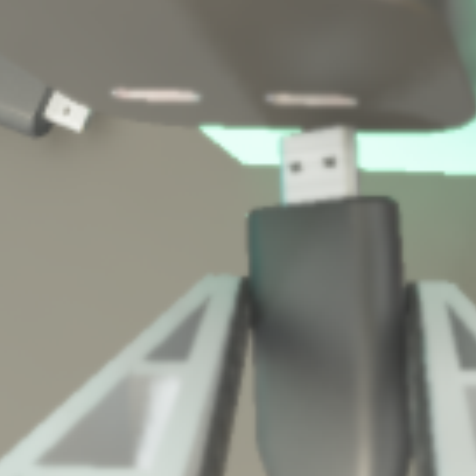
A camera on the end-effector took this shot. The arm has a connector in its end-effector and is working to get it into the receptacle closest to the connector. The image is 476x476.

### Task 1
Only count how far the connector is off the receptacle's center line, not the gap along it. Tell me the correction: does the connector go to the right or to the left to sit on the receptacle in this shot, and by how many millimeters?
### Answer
To the left, 1.0 millimeters
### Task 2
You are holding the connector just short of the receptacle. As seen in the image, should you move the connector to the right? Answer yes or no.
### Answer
No
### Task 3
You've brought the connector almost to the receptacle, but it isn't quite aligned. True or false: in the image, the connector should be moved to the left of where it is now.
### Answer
True
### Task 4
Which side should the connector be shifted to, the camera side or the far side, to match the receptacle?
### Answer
The camera side, 2.8 mm.
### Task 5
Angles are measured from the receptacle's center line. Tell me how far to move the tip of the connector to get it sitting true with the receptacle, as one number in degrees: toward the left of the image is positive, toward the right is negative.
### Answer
-8°
